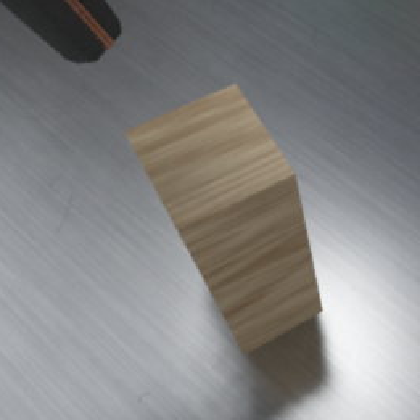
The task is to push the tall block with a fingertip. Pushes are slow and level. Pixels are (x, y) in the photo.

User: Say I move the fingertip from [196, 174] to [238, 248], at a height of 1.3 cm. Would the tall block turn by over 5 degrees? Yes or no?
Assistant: No
